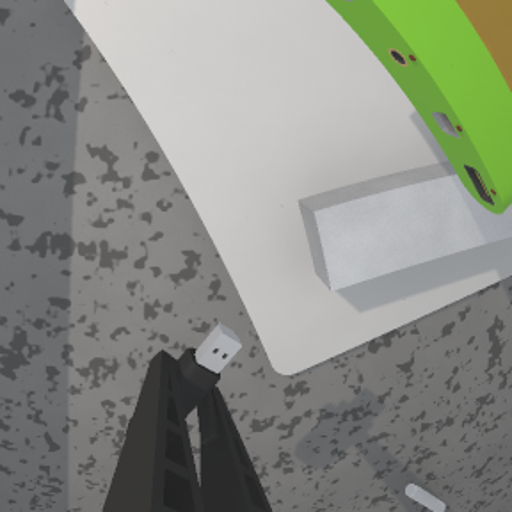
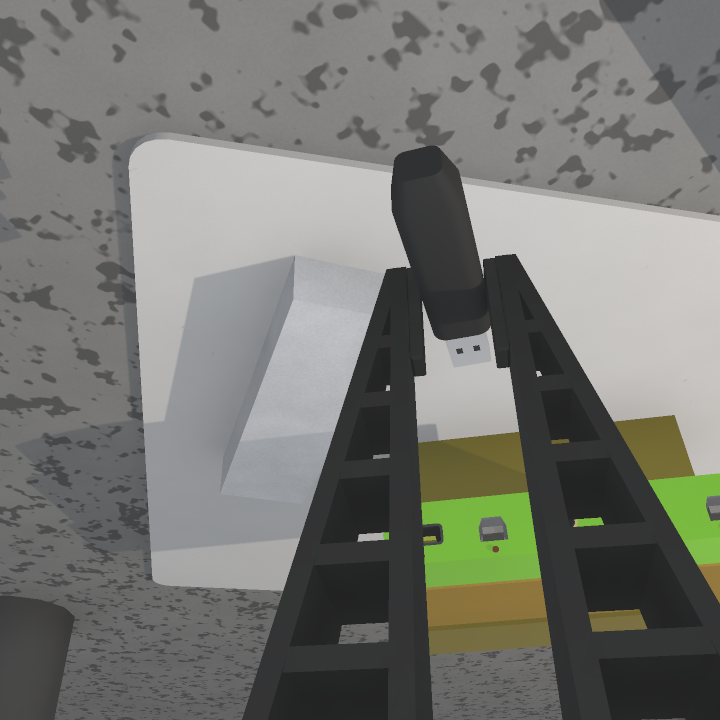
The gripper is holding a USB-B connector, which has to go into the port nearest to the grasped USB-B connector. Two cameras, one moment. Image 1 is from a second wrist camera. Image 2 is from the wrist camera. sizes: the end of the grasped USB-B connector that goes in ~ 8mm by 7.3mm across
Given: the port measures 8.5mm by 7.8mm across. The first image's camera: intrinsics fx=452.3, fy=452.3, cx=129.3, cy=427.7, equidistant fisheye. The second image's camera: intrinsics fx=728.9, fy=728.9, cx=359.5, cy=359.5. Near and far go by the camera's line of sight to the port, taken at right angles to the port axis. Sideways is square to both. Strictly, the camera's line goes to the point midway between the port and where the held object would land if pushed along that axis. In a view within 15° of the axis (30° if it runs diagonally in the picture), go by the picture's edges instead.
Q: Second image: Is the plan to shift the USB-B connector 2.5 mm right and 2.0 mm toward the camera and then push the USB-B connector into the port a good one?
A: No. Swing the USB-B connector's tail end 7° right, pivoting on its tip. Then make that move, and push it straight in.
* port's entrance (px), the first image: (444, 124)
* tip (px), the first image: (229, 332)
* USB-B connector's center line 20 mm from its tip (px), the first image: (189, 380)
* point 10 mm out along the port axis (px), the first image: (422, 144)
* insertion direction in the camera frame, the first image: [0.62, -0.59, -0.51]
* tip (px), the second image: (471, 351)
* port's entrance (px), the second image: (492, 528)
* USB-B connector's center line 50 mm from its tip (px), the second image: (420, 172)
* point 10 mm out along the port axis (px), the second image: (491, 515)
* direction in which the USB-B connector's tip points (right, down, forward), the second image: [0.28, 0.57, 0.77]
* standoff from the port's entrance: 89.3 mm
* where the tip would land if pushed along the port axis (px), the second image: (484, 523)
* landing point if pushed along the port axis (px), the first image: (444, 129)
